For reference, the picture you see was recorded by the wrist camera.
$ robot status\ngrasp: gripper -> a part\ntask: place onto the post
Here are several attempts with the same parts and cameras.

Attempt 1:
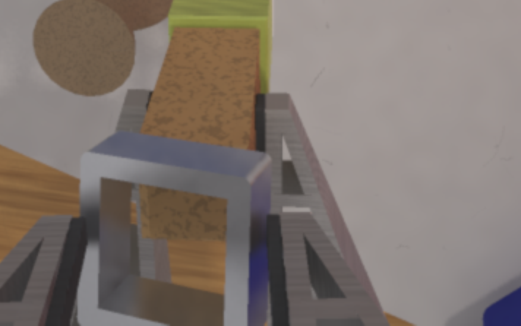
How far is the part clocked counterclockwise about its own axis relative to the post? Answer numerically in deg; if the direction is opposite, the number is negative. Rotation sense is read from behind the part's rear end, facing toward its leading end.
0

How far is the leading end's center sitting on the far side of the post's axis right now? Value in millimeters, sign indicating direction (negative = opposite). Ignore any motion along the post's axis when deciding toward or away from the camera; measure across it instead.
0.0

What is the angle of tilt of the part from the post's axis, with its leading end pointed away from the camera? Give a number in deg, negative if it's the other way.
+11

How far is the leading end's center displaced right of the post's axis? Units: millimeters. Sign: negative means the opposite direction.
0.0
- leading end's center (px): (188, 224)
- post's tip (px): (192, 199)

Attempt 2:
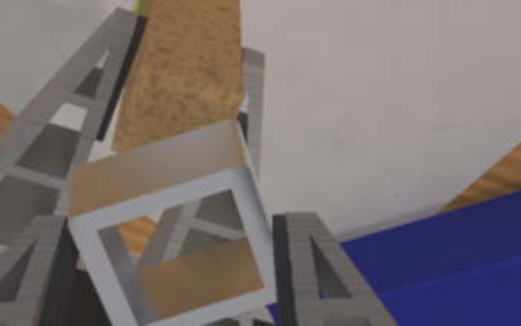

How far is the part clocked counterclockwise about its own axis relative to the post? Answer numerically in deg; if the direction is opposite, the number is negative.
+35

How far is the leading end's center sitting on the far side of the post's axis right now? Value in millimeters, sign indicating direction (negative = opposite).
+4.1

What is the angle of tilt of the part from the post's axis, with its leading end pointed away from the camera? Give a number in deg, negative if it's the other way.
-1

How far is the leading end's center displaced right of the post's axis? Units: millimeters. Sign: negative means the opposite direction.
+1.6
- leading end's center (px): (177, 206)
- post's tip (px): (175, 129)

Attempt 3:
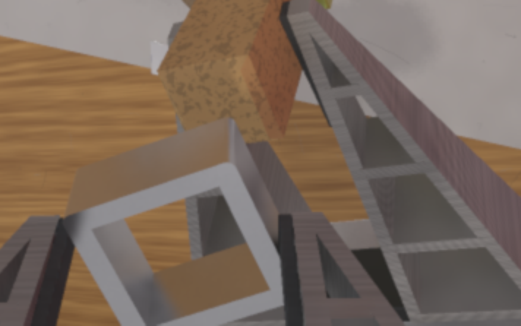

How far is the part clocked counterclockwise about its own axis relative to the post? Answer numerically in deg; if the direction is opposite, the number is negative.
+1

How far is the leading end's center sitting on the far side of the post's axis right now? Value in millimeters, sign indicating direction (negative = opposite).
+1.5

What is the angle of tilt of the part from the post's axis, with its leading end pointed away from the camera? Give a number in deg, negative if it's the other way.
+9

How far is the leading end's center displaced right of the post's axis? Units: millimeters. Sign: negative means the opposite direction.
+1.2
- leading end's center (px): (185, 207)
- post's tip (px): (217, 110)

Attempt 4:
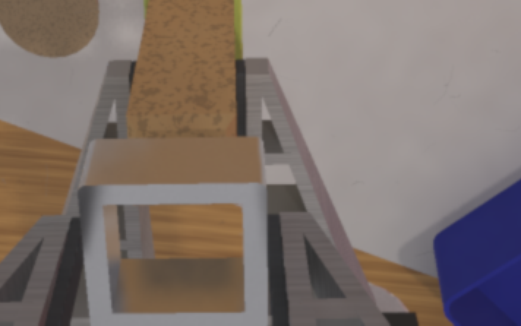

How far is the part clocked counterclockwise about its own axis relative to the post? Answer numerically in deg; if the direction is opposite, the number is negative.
0

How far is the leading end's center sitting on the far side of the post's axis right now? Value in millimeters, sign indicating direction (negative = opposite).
0.0

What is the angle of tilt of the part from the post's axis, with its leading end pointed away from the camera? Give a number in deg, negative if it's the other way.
0

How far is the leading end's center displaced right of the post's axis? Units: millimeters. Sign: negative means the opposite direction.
0.0
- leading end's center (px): (179, 208)
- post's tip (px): (182, 167)

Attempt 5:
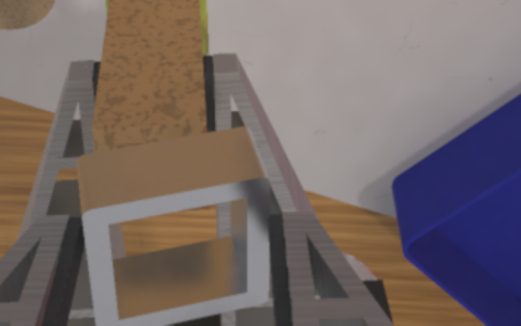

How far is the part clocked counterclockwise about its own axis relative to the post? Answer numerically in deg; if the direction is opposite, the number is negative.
0

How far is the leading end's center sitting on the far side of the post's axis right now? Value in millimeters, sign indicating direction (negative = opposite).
-0.3

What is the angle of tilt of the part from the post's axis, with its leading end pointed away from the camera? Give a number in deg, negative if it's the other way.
-2

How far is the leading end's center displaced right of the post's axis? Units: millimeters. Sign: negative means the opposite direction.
+3.1
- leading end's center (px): (168, 203)
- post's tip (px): (152, 178)

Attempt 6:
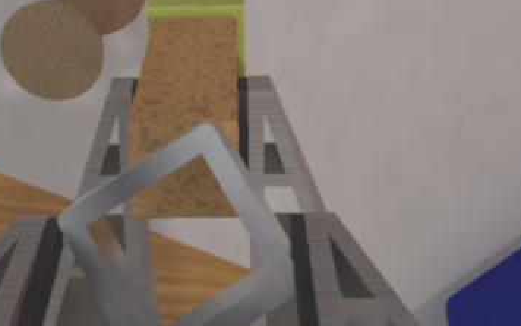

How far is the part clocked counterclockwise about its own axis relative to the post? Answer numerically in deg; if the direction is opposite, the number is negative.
+31

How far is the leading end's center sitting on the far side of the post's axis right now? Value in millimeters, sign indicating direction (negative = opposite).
+2.8

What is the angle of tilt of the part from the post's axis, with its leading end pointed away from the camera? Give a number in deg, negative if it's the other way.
+24

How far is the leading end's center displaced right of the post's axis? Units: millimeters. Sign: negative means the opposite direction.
+1.6
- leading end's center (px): (186, 233)
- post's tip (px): (183, 176)

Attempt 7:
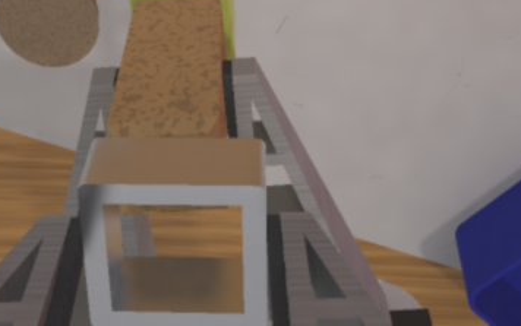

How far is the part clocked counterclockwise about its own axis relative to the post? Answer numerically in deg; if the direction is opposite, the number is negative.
-3

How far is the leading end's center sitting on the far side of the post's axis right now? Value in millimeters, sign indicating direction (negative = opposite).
+0.7

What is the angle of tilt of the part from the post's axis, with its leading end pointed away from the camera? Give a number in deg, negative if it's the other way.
-1

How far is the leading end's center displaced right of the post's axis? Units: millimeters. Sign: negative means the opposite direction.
+3.0
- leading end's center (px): (181, 207)
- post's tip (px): (167, 173)

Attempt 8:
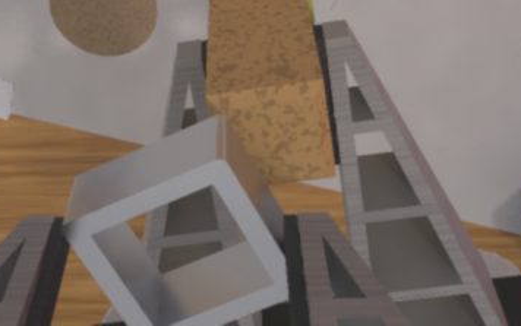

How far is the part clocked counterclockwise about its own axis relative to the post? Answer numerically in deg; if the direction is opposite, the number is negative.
+18

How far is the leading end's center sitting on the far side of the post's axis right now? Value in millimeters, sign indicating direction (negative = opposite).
+10.9

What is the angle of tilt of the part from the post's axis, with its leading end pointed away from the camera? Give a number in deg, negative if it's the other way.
+1

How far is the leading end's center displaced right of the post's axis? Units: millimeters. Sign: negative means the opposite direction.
-15.3
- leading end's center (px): (187, 207)
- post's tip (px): (272, 143)
